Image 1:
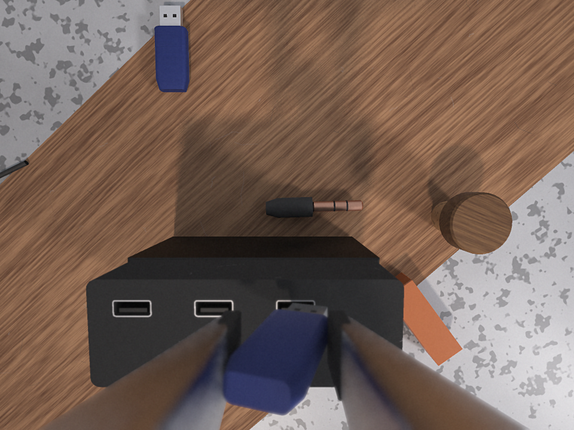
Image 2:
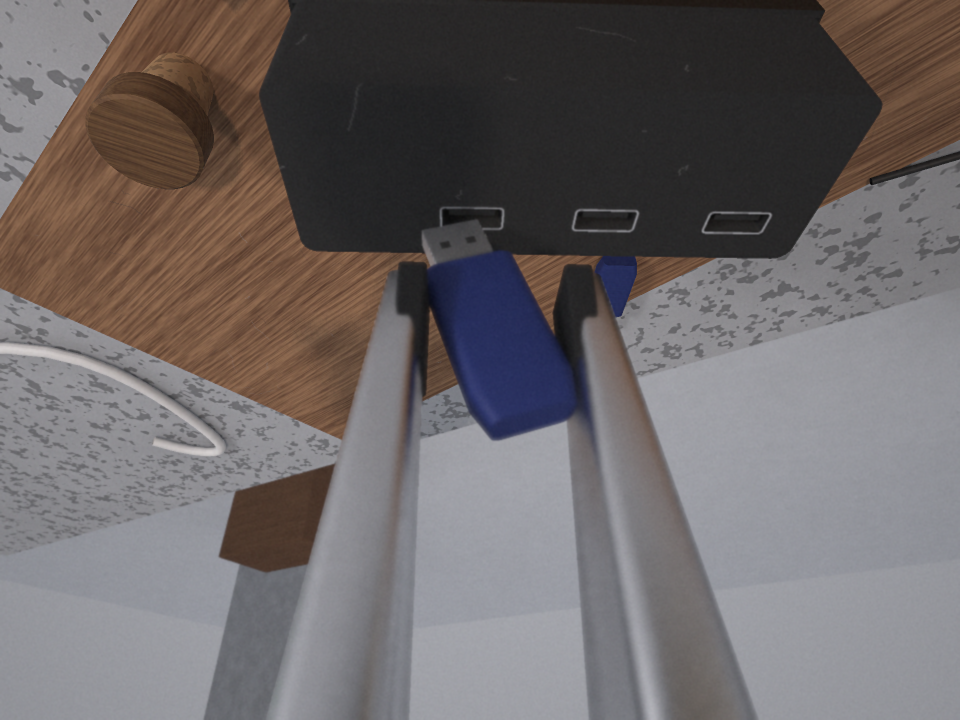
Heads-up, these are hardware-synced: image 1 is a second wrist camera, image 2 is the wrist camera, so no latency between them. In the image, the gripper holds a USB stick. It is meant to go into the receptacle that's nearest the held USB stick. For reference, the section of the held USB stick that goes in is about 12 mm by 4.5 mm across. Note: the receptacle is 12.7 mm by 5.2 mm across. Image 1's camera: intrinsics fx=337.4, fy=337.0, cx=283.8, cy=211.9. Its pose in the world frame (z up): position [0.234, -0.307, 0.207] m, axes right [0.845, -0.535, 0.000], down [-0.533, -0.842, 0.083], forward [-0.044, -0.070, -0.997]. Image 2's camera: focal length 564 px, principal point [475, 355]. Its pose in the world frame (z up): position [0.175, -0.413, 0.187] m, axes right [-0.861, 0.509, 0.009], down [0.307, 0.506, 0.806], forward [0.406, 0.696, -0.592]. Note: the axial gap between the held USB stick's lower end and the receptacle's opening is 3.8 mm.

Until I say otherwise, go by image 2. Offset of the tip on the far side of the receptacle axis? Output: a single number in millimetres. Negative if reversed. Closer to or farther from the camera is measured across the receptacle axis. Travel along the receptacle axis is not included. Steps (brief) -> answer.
Image 2: tip at [449, 232], receptacle at [471, 218]
Image 1: tip at [309, 311], receptacle at [295, 308]
Let g be the gap along the axis, d the offset away from image 2's camera, and s the offset to the right in image 2
s ≈ -4.6 mm
In image 2 it looks 2.8 mm out along the axis: 0.64 g + 0.77 d + 0.02 s = 2.8
In image 1 it looks 1.2 mm out along the axis: 0.35 g - 0.93 d - 0.08 s = 1.2
Solving: g = 3.9 mm, d = 0.6 mm
So: 0.6
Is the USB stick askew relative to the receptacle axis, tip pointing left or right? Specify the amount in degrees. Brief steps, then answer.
Tip at [449, 232]
30 mm back along its center line: [498, 342]
If it were straight, that would be at [446, 348]
The difference has a component of 52.1 px right
At about 5.67 px/mm, that's 52.1 / 5.67 = 9.2 mm
Its rear end leans asin(9.2 / 30) = 18° that way, so its tip points left
So: 18° left
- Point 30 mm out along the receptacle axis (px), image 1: [299, 351]
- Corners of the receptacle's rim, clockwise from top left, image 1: [277, 301], [314, 301], [313, 315], [277, 315]
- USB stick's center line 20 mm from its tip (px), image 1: [292, 336]
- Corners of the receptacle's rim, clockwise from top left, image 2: [441, 208], [502, 209], [501, 228], [441, 227]
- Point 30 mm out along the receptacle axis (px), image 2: [472, 329]
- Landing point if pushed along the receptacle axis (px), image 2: [450, 220]
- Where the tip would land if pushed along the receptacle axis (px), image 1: [308, 306]
